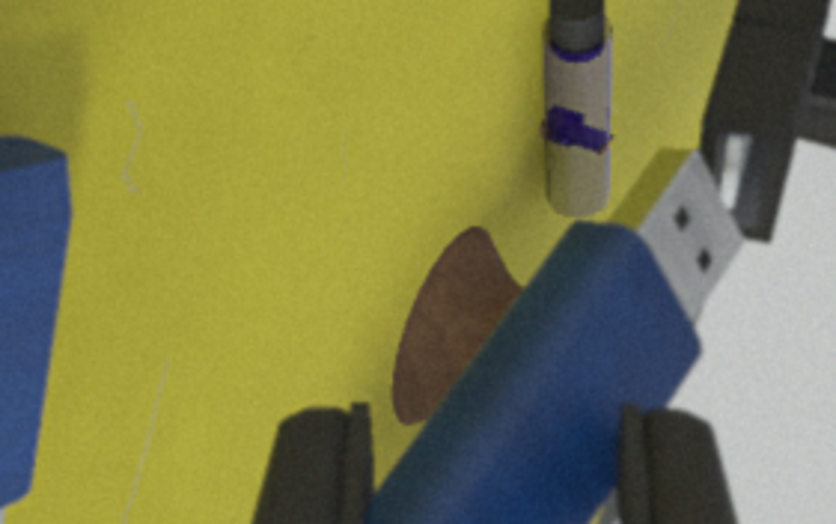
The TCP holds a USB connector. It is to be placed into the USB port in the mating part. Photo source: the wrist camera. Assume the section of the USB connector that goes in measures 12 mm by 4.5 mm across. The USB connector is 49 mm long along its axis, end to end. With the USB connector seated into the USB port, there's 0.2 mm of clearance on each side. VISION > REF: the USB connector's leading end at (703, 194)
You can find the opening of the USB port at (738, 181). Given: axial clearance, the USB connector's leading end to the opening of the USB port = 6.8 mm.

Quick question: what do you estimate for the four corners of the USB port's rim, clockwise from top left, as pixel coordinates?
(719, 130), (770, 140), (755, 229), (707, 219)
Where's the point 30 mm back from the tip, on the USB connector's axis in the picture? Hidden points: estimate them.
(535, 437)
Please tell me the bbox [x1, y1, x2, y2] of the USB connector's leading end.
[659, 145, 747, 242]
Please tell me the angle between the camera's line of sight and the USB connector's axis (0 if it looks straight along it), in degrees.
56°
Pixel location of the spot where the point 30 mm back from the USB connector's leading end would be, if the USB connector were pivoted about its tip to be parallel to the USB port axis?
(629, 450)
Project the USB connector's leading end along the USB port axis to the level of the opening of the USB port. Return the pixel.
(718, 144)
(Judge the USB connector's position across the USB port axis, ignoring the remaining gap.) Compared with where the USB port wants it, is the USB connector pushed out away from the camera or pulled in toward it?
Pulled in
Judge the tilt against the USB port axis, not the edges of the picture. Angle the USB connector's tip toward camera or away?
away
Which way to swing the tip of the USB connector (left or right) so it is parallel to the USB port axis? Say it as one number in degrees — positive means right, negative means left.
-16
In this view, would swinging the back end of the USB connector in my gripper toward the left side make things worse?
Yes
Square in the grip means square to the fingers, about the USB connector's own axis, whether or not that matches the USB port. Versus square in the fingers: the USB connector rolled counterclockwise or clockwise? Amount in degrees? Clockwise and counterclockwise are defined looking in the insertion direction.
Counterclockwise, 33°
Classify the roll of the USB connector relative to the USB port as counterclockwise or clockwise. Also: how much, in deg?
Counterclockwise, 29°
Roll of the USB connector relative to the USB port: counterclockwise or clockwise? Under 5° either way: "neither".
Counterclockwise
